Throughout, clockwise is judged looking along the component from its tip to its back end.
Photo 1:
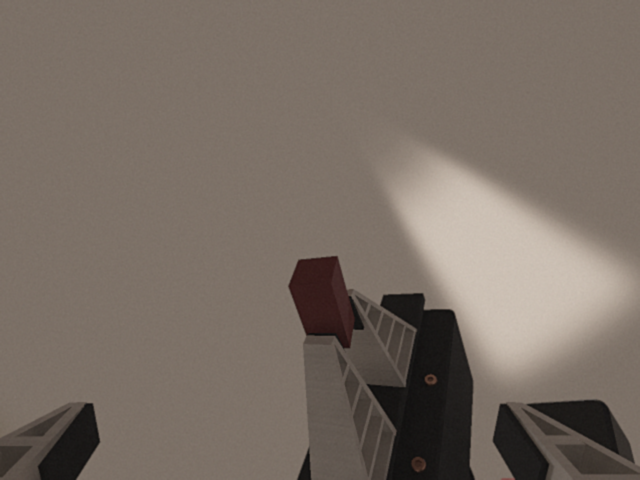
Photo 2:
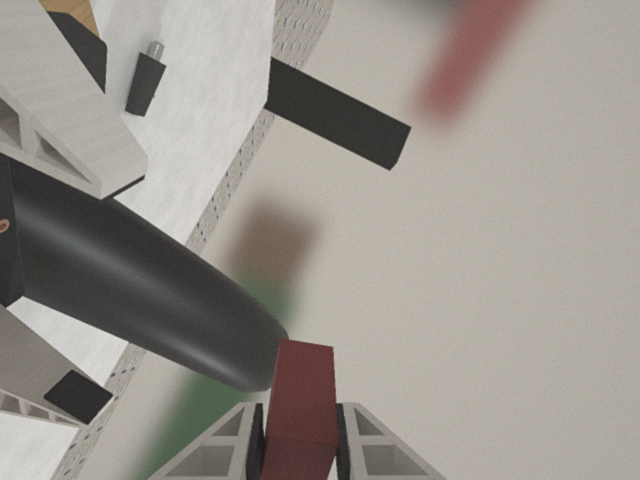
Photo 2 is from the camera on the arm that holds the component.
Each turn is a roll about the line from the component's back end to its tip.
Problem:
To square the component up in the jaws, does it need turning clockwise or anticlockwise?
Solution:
clockwise

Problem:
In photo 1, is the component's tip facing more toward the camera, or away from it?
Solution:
toward

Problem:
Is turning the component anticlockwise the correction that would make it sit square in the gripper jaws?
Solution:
no
